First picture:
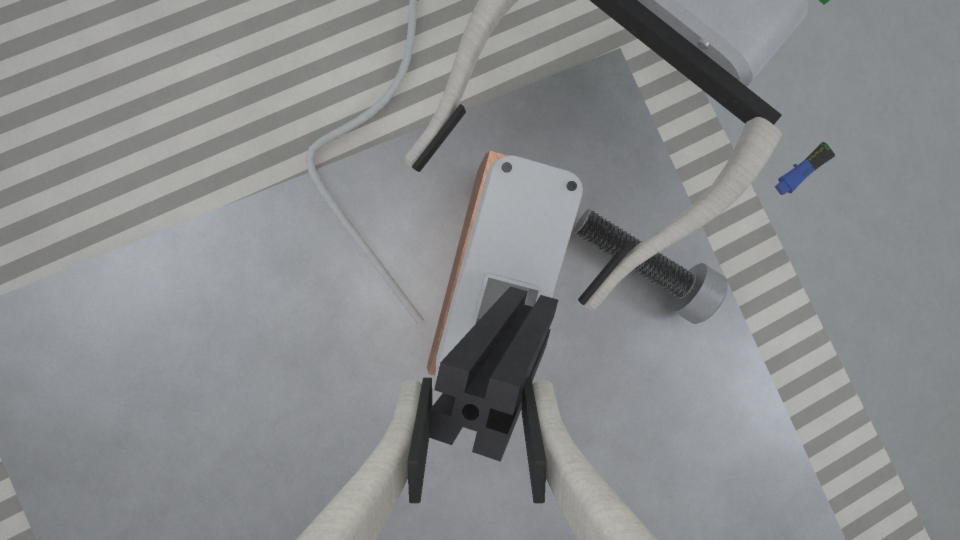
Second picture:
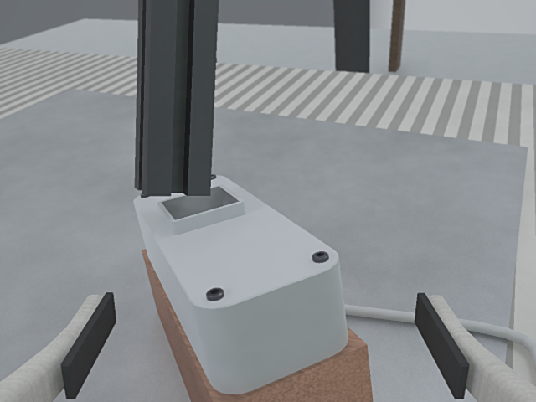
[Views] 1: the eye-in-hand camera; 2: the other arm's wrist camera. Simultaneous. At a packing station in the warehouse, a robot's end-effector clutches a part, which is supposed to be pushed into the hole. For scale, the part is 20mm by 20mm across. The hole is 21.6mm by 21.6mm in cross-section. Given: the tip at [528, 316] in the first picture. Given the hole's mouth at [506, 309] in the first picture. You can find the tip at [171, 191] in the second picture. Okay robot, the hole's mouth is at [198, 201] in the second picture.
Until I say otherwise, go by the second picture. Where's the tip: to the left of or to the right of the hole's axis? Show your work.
Tip at [171, 191], hole at [198, 201]
Gap along the axis ≈ 6.0 mm
Pushed straight in, it lands at [175, 208]
Its miss has a component of 24.5 px left
Scale that way ≈ 3.04 px/mm
Offset = 24.5 / 3.04 = 8.1 mm
Answer: left
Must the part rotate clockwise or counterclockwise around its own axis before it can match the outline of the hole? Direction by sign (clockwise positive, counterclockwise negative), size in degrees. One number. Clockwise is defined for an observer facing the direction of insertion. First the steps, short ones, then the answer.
Across its tip, its midline runs from [140, 191] to [200, 191]
Matched to the hole, that would run from [139, 191] to [201, 191]
So it's rolled about 2° counterclockwise
Answer: +2
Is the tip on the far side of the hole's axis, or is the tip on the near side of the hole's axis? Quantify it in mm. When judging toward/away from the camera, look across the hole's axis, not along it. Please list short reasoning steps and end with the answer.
The second picture: tip at [171, 191], hole at [198, 201]
The first picture: tip at [528, 316], hole at [506, 309]
Let g be the gap along the axis, d the offset away from the second picture's camera, and s the offset to the right in the second picture
s ≈ -8.1 mm
In the second picture it looks 5.1 mm out along the axis: 0.95 g + 0.32 d + 0.01 s = 5.1
In the first picture it looks 6.2 mm across the axis (right is positive): -0.81 d - 0.59 s = 6.2
Solving: g = 6.0 mm, d = -1.8 mm
Answer: 1.8 mm to the near side
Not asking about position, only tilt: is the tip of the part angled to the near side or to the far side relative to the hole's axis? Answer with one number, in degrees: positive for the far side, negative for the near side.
-9
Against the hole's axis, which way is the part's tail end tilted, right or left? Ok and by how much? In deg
15° right
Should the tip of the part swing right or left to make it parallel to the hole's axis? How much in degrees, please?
15° right
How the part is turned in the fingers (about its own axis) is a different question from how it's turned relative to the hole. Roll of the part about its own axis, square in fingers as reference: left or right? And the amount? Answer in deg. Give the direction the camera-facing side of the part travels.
13° left
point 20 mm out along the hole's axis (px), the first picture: [512, 320]
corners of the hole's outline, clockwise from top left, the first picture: [488, 277], [538, 290], [524, 340], [474, 327]
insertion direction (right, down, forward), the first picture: [-0.07, -0.14, 0.99]
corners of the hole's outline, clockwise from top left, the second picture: [161, 202], [219, 186], [239, 201], [175, 220]
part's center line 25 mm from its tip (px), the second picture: [173, 114]
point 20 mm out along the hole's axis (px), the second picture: [186, 144]
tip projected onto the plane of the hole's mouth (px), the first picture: [526, 313]
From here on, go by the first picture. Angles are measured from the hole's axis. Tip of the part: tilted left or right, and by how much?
Right by 17°
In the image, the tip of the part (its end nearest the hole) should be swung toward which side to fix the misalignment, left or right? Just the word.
left
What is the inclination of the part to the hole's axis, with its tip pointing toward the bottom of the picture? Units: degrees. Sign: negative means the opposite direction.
-2
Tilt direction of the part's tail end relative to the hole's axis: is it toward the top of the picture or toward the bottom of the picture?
down
